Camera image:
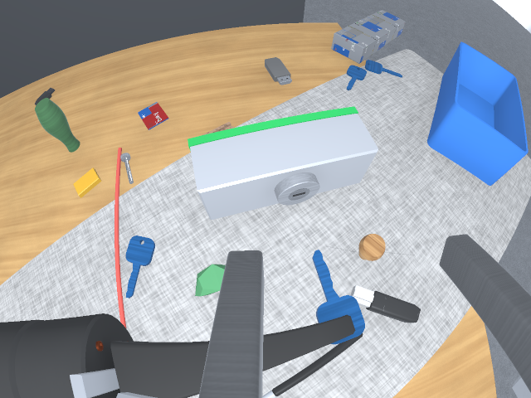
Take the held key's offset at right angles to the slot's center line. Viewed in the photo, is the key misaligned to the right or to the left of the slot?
Left
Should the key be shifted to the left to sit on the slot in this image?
No
